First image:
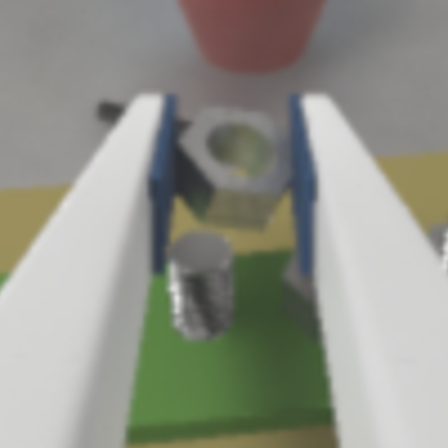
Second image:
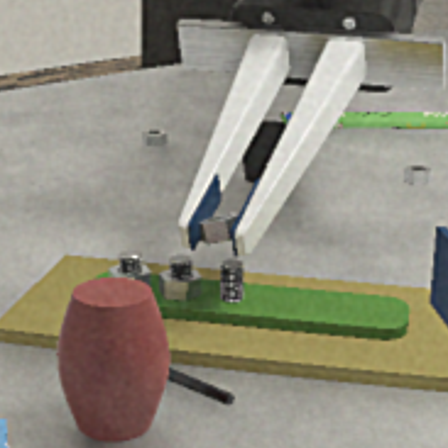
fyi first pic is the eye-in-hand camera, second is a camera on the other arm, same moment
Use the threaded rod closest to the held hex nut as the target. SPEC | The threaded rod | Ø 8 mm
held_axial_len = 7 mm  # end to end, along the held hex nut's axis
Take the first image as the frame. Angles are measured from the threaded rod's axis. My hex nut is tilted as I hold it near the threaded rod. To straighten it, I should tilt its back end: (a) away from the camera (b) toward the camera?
a
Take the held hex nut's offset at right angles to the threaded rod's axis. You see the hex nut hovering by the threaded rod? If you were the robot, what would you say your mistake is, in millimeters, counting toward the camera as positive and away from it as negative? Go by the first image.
-1.5 mm
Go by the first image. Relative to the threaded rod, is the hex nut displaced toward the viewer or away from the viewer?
Away from the viewer
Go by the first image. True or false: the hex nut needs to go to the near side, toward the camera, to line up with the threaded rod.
True
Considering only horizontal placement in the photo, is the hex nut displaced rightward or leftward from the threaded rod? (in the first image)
It's displaced rightward.
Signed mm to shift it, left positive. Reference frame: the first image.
3.0 mm
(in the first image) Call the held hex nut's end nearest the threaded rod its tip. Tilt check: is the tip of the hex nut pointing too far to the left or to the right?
left
